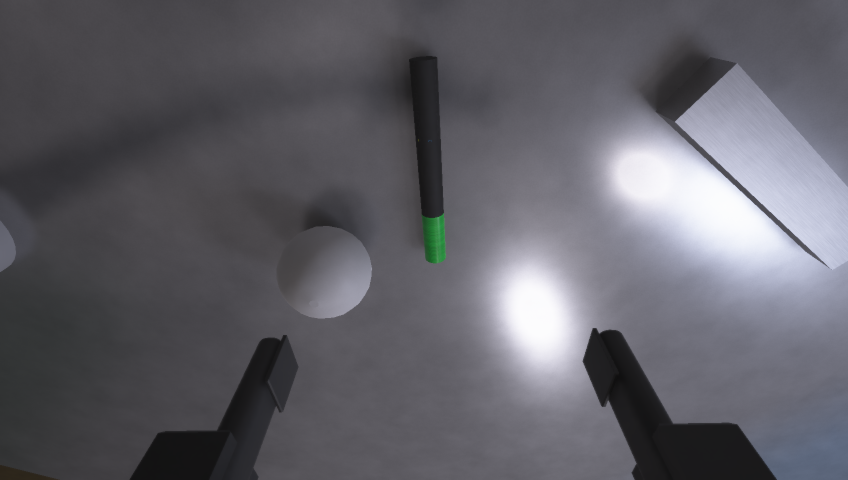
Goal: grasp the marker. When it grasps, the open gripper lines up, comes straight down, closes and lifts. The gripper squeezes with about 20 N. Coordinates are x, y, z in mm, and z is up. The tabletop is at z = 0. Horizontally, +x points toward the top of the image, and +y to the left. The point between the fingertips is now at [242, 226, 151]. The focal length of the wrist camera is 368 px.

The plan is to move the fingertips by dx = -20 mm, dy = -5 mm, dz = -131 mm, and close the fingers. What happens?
The fingers miss it, and close on air.

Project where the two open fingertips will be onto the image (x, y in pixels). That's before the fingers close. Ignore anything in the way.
[365, 214] and [518, 209]

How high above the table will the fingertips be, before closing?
20 mm
